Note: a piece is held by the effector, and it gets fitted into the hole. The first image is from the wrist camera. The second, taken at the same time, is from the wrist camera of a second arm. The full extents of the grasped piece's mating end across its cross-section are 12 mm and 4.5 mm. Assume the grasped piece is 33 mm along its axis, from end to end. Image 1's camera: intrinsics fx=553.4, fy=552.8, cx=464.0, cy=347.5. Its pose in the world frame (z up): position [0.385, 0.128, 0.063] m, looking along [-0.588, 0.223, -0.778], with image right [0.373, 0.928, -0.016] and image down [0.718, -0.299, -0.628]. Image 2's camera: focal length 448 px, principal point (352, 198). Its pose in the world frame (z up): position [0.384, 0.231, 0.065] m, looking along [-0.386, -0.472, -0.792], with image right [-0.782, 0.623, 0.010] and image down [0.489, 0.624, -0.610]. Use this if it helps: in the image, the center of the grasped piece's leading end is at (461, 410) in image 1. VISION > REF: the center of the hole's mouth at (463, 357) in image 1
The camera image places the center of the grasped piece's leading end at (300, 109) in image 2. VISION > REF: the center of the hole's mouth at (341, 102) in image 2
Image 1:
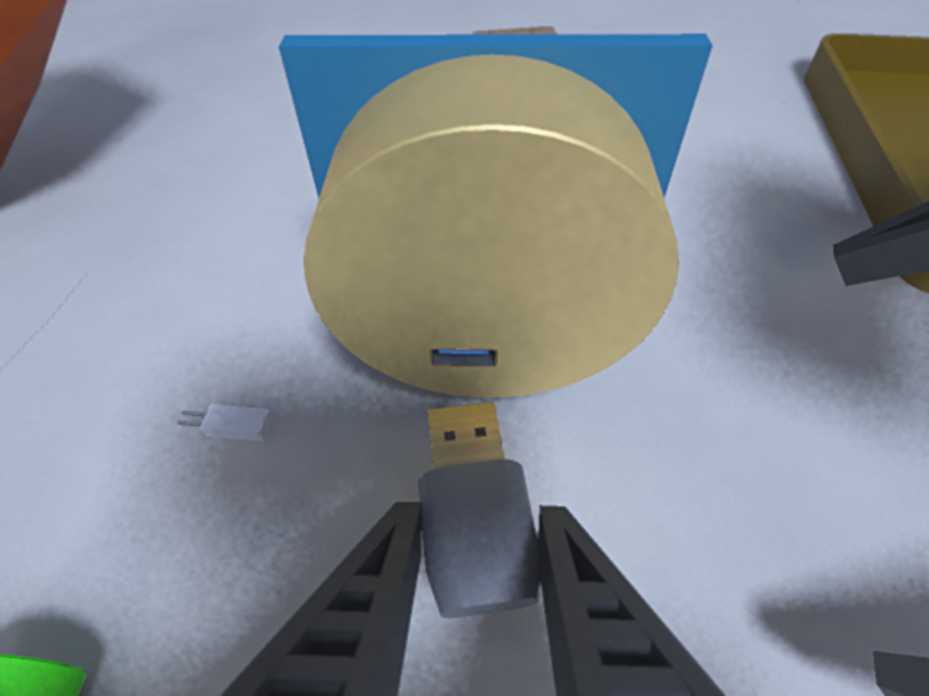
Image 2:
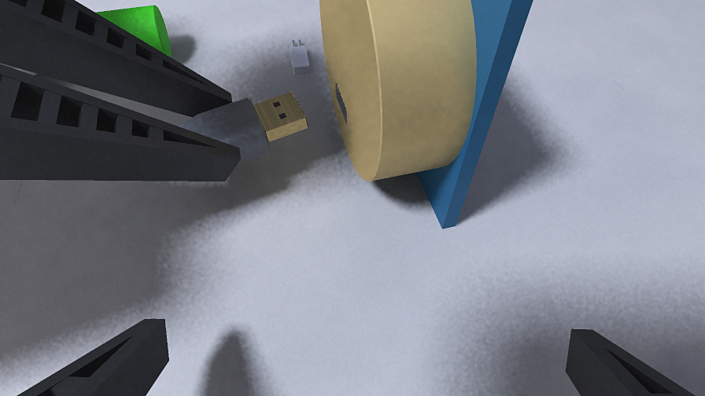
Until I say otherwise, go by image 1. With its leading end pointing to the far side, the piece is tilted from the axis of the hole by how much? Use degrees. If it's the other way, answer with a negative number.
-5

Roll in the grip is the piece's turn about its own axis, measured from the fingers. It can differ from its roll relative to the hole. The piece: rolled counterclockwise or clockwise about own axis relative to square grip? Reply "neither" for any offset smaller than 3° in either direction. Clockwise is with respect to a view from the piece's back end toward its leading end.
neither

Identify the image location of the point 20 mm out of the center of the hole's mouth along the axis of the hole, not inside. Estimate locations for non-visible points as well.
(459, 449)

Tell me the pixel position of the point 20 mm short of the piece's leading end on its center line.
(477, 521)

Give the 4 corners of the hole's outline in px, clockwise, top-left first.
(431, 349), (495, 350), (494, 365), (432, 364)

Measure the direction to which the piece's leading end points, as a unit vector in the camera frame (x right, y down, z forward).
[-0.13, -0.82, 0.56]

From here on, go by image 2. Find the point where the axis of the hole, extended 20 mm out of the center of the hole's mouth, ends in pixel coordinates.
(272, 113)

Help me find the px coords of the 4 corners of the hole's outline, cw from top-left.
(336, 82), (346, 110), (346, 122), (336, 95)

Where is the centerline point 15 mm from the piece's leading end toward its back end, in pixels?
(250, 127)

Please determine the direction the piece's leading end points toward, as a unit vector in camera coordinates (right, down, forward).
[0.91, -0.37, 0.19]

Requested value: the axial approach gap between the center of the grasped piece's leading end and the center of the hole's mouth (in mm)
12.1

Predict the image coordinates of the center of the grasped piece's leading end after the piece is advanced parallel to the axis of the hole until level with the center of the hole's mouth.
(341, 102)

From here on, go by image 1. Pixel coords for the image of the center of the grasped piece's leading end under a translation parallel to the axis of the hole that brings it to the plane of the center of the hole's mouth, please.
(463, 357)

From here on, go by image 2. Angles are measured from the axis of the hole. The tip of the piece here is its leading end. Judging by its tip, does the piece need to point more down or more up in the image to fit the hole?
down
